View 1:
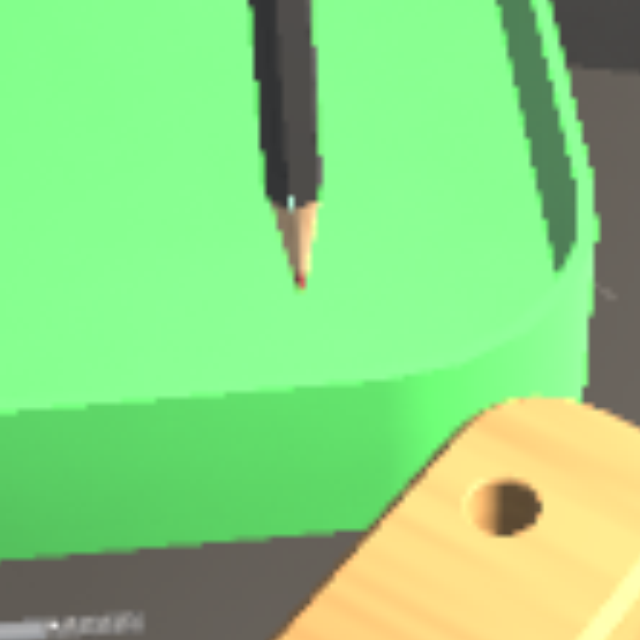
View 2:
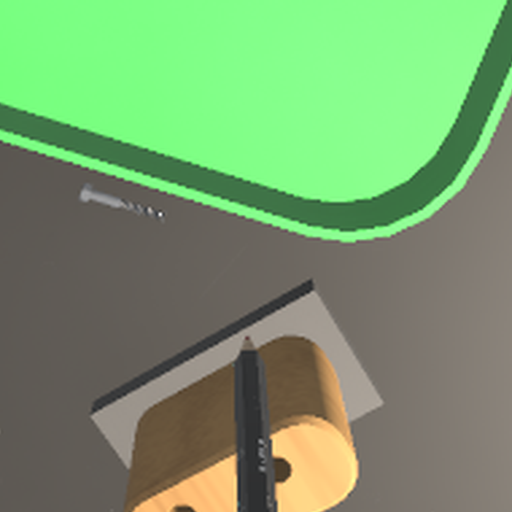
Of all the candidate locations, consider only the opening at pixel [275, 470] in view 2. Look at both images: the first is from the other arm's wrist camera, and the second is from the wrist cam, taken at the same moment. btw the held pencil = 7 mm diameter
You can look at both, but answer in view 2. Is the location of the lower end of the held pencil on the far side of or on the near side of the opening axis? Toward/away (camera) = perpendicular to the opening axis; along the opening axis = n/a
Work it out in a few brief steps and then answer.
View 2: leading end at (247, 336), opening at (275, 470)
View 1: leading end at (300, 292), opening at (502, 505)
Let g be the gap along the axis, d the offset away from view 2's camera, and s the offset to the right in view 2
s ≈ -4.3 mm
In view 2 it looks -32.7 mm out along the axis: 0.48 g + 0.88 d + 0.01 s = -32.7
In view 1 it looks 23.8 mm out along the axis: 0.64 g - 0.65 d + 0.42 s = 23.8
Solving: g = 1.5 mm, d = -37.9 mm
Answer: near side
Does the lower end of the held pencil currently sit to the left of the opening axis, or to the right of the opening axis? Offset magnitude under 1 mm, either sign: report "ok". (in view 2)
left
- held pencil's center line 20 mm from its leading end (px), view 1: (291, 162)
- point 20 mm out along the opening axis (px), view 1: (507, 378)
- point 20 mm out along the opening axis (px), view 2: (279, 510)
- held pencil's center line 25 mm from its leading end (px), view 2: (250, 378)
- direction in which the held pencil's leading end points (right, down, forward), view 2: [0.09, -0.43, 0.90]
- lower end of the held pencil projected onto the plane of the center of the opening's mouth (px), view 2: (247, 334)
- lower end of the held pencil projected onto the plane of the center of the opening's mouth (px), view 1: (301, 301)
